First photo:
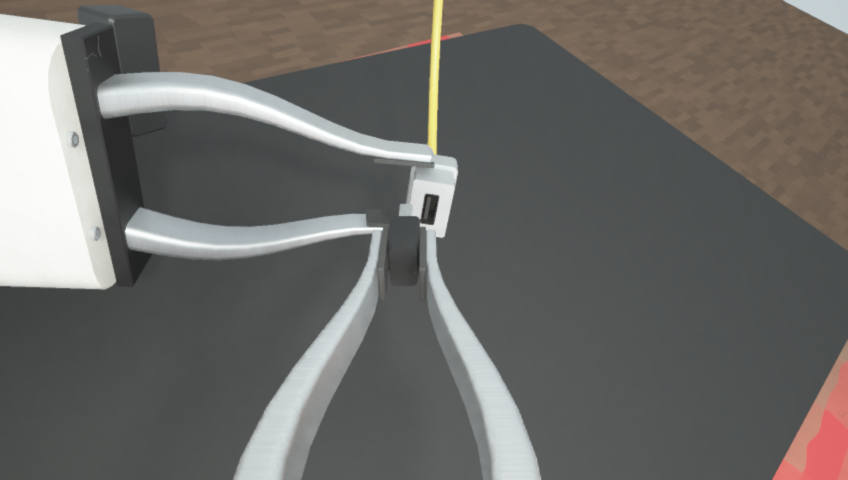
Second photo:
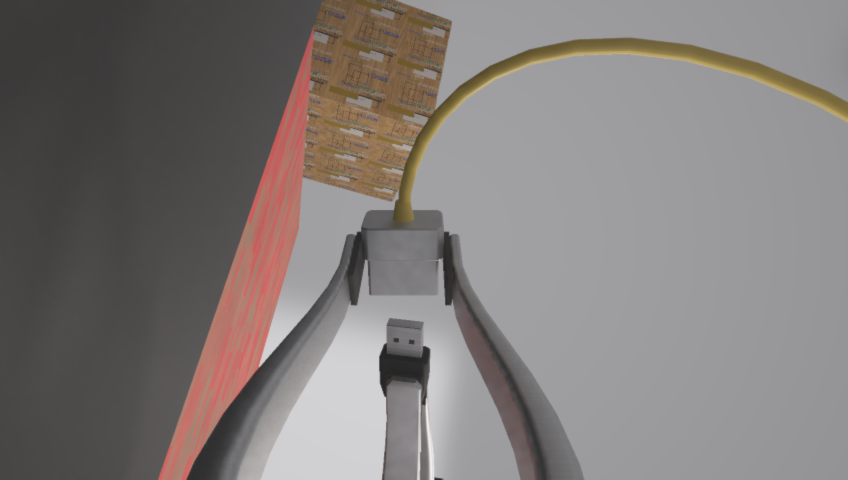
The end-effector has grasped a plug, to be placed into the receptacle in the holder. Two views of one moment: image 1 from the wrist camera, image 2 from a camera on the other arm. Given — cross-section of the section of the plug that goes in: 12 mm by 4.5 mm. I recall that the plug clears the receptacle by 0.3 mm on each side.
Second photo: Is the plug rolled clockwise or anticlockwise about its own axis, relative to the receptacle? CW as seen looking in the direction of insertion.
anticlockwise
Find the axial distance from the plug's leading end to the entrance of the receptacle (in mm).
10.2
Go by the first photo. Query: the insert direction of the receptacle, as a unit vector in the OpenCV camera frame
[0.03, -0.52, 0.85]
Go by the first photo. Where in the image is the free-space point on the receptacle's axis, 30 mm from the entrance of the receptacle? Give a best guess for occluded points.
(427, 252)
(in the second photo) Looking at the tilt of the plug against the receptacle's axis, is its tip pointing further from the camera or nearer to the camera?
nearer
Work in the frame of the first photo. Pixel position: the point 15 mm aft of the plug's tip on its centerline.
(405, 241)
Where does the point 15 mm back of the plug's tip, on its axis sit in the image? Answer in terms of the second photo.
(405, 359)
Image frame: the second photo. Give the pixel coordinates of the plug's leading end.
(405, 323)
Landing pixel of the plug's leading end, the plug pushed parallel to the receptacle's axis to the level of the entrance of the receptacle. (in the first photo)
(408, 205)
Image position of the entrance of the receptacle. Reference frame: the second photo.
(404, 284)
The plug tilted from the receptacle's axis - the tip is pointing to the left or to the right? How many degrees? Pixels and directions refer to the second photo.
1.2° right
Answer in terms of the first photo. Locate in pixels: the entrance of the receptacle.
(429, 209)
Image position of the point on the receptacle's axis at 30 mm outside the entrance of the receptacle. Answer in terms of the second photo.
(405, 356)
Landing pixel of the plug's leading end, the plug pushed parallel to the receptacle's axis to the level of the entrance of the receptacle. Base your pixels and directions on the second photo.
(404, 296)
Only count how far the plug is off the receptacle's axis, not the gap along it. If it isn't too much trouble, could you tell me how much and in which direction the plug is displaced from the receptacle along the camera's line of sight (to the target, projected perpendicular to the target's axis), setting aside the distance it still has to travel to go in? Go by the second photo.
8.2 mm toward the camera
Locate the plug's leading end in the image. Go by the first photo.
(406, 218)
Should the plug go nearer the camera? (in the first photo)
No
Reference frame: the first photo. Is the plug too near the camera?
Yes
